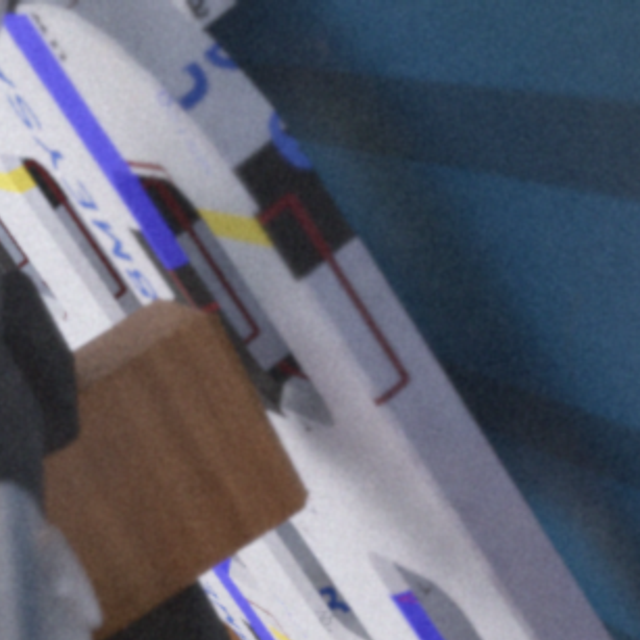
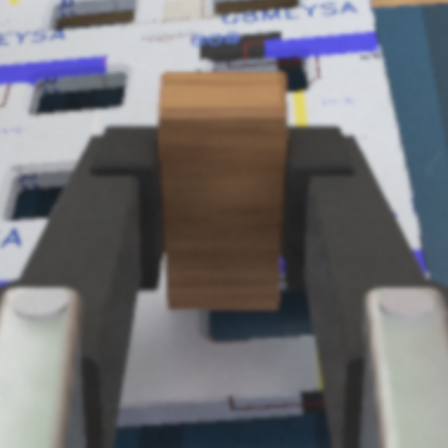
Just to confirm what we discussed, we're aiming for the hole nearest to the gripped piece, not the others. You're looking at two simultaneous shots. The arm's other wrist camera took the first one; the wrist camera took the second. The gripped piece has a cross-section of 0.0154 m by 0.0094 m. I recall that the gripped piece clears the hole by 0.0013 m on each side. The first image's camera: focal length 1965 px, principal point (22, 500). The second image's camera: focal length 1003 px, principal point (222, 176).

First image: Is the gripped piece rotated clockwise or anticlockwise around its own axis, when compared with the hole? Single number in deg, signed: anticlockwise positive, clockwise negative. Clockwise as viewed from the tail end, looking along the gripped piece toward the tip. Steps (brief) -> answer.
Across its tip, its midline runs from (194, 305) to (287, 481)
Matched to the hole, that would run from (194, 305) to (287, 481)
So it's rolled about 0°
Final answer: 0
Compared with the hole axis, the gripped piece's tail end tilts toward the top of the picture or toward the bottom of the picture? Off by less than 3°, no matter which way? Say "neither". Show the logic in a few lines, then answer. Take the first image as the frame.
Tip at (241, 394)
10 mm back along its center line: (117, 473)
If it were straight, that would be at (127, 487)
The difference has a component of 16.1 px toward the top of the picture
At about 14.97 px/mm, that's 16.1 / 14.97 = 1.1 mm
Its tail end leans asin(1.1 / 10) = 6° that way, so its tip points toward the bottom of the picture
Final answer: up
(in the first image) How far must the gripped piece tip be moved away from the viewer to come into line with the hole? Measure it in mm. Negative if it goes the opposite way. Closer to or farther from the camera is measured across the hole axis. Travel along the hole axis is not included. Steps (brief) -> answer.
The first image: tip at (241, 394), hole at (221, 297)
The second image: tip at (222, 289), hole at (270, 300)
Let g be the gap along the axis, d the offset away from the first image's camera, and s the offset downward in the first image
s ≈ 5.9 mm
In the first image it looks 3.0 mm out along the axis: 0.97 g + 0.24 d - 0.01 s = 3.0
In the second image it looks 2.2 mm out along the axis: 0.67 g + 0.71 d - 0.22 s = 2.2
Solving: g = 2.5 mm, d = 2.5 mm
Final answer: -2.5
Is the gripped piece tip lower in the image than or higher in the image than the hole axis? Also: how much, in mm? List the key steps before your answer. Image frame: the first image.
Tip at (241, 394), hole at (221, 297)
Gap along the axis ≈ 2.5 mm
Pushed straight in, it lands at (269, 372)
Its miss has a component of 88.4 px toward the bottom of the picture
Scale that way ≈ 14.97 px/mm
Offset = 88.4 / 14.97 = 5.9 mm
Final answer: 5.9 mm lower
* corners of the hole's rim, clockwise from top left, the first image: (117, 182), (181, 193), (329, 416), (256, 388)
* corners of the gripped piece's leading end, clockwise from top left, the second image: (173, 268), (272, 268), (274, 311), (171, 311)
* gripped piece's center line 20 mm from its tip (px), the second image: (222, 179)
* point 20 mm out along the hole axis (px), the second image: (258, 195)
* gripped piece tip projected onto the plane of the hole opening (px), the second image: (224, 301)
